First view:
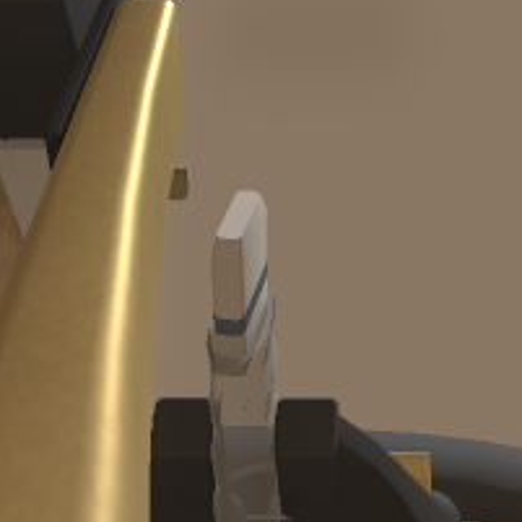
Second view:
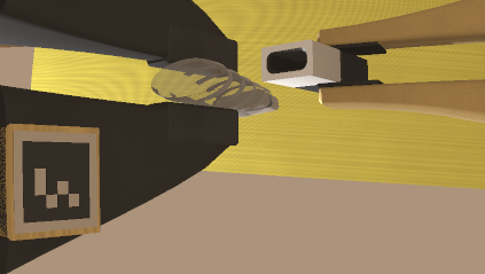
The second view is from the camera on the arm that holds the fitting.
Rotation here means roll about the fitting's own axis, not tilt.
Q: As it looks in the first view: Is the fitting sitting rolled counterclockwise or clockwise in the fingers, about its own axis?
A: Clockwise

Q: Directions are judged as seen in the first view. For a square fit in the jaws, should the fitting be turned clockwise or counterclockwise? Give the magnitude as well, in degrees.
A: Counterclockwise, 10°

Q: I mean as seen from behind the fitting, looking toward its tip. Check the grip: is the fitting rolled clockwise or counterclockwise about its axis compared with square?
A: Counterclockwise

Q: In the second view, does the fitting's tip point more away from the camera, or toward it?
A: Away
